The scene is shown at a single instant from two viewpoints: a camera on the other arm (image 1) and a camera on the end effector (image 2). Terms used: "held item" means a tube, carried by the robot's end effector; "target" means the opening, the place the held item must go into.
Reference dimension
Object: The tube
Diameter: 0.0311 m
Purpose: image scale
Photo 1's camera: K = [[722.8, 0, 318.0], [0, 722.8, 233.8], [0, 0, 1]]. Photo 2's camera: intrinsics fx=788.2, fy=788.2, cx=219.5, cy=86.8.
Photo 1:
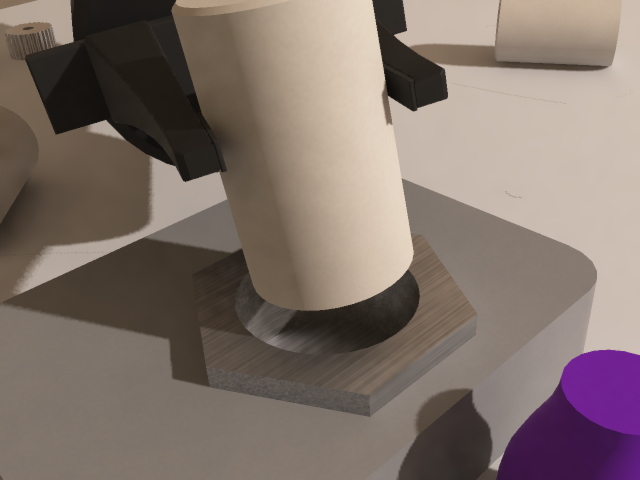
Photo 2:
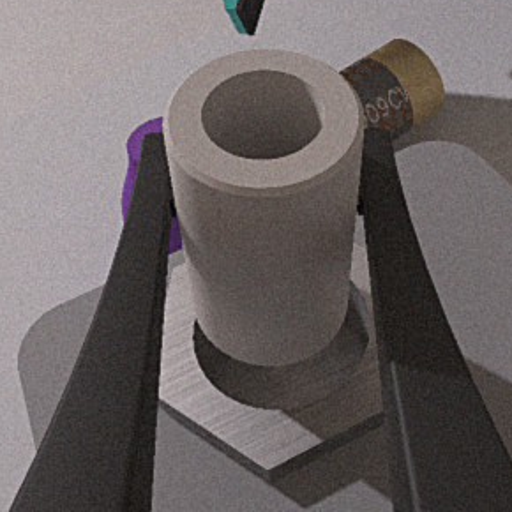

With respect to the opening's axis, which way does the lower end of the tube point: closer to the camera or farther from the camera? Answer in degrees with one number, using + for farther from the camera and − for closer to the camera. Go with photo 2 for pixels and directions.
7
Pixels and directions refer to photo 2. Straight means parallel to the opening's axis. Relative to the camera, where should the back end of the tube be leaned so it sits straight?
Away from the camera
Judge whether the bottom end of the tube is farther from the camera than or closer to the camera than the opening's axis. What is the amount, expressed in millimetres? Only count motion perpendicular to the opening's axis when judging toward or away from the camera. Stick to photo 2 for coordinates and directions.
2.1 mm farther
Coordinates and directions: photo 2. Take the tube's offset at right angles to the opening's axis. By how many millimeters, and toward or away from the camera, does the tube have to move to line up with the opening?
2.1 mm toward the camera.
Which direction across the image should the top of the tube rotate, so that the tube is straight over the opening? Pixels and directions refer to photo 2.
Left
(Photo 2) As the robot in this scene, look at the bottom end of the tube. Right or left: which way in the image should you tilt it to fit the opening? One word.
right
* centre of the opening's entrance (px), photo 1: (326, 293)
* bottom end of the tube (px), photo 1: (331, 261)
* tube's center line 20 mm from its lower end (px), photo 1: (310, 166)
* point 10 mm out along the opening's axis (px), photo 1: (324, 250)
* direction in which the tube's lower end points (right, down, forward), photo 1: [0.20, 0.86, 0.48]
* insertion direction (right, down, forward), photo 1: [0.05, 0.85, 0.53]
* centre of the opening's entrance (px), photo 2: (279, 325)
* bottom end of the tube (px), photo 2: (269, 292)
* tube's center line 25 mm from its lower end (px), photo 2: (266, 218)
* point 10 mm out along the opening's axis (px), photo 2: (272, 296)
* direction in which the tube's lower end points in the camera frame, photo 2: [0.07, 0.71, 0.70]
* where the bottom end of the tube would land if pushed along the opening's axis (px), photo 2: (276, 317)
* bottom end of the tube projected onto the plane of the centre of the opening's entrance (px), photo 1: (333, 297)
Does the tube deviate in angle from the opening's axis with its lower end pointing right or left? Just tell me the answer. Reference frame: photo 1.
right
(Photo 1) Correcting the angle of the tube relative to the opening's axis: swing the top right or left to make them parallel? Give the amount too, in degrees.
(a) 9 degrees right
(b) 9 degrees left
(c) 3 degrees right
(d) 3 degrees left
a
